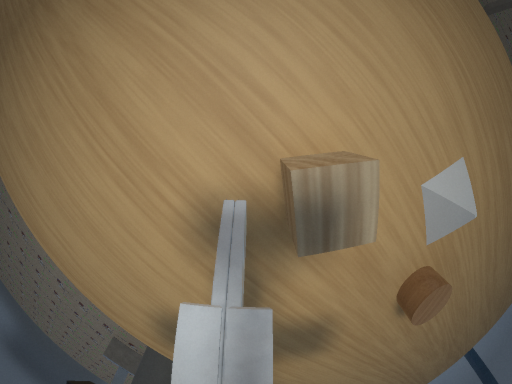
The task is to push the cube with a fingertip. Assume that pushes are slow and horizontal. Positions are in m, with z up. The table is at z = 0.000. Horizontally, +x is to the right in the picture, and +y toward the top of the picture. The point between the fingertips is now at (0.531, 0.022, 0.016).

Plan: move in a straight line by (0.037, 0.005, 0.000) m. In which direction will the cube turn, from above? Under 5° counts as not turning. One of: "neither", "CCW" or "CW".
neither

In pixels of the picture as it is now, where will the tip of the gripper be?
(307, 197)

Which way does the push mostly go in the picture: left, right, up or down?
right

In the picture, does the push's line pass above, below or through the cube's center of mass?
Through it

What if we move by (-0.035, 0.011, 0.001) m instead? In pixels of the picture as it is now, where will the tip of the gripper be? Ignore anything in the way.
(169, 186)
